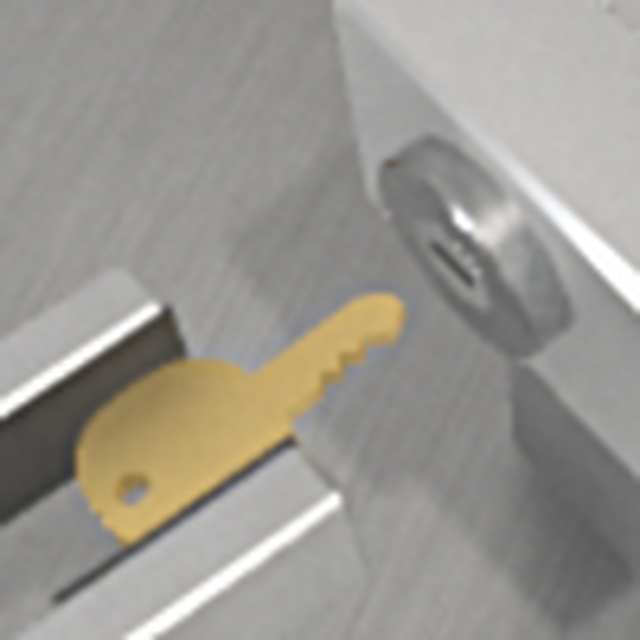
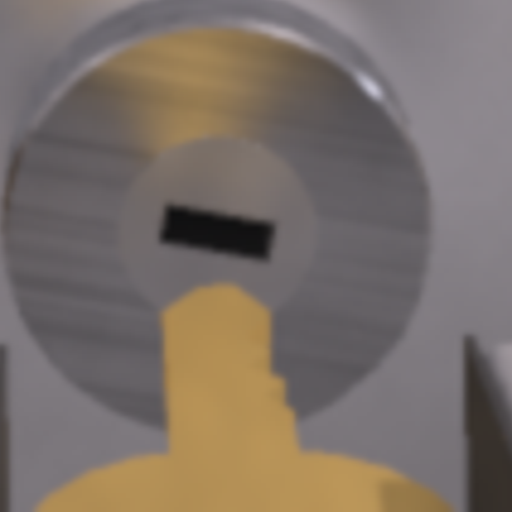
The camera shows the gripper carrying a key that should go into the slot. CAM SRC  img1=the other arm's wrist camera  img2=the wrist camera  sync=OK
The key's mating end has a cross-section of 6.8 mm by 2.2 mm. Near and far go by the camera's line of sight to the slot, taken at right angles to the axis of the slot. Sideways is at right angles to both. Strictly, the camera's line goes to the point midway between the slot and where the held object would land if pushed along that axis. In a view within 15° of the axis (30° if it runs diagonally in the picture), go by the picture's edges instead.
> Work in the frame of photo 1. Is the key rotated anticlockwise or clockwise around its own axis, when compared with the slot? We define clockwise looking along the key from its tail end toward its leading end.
Anticlockwise

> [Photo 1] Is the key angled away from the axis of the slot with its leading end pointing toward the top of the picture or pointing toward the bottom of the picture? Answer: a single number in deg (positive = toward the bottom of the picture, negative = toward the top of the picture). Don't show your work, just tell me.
0.3

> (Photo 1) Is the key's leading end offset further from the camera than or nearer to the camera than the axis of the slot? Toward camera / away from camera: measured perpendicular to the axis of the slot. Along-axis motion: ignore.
Further

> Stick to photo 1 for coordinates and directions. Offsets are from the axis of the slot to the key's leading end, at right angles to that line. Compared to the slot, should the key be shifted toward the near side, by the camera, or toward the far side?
Toward the near side, 0.8 mm.

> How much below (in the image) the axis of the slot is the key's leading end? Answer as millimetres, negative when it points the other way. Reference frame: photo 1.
0.1

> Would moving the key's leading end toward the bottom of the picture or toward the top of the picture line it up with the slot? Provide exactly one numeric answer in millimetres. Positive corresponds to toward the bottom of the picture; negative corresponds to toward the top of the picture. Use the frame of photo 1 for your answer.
-0.1
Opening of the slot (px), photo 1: (452, 263)
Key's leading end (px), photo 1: (399, 304)
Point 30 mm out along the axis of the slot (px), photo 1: (240, 421)
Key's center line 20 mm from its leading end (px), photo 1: (257, 408)
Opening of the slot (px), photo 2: (217, 232)
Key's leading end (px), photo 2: (217, 303)
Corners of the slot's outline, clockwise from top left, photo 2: (165, 202), (276, 222), (268, 262), (158, 242)
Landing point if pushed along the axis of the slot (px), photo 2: (211, 243)
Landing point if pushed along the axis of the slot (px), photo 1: (451, 265)
